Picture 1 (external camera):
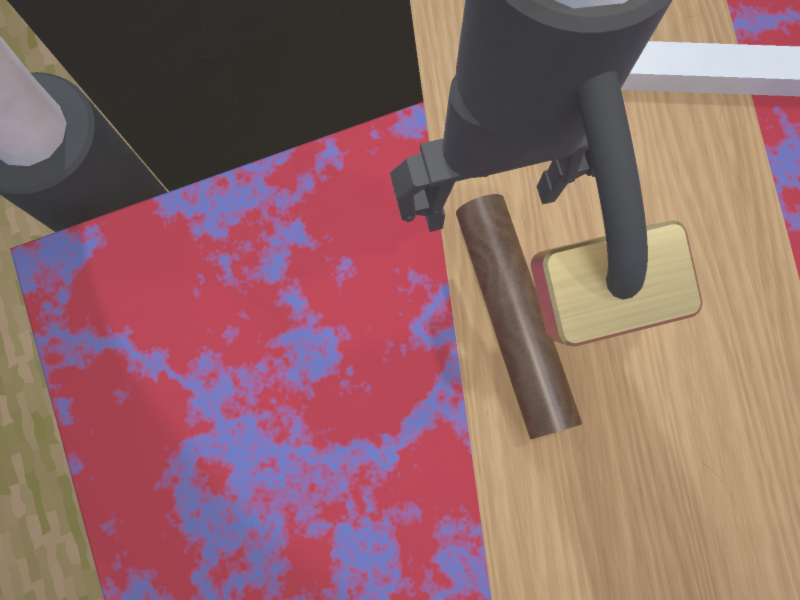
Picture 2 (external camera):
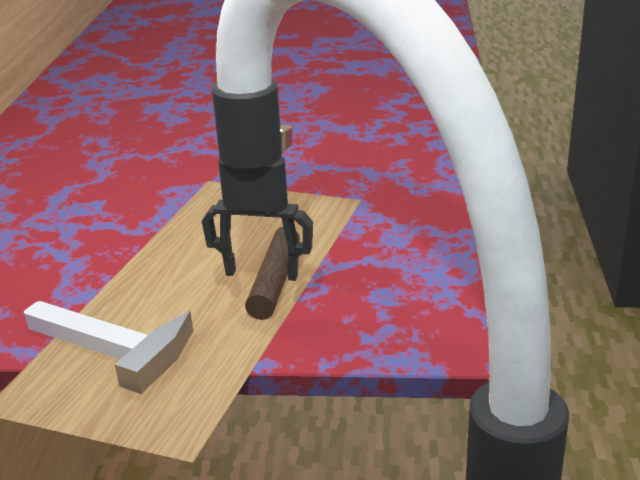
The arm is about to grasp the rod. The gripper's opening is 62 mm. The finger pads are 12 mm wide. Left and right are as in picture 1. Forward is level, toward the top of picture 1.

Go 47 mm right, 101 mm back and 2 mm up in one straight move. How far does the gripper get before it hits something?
All the way
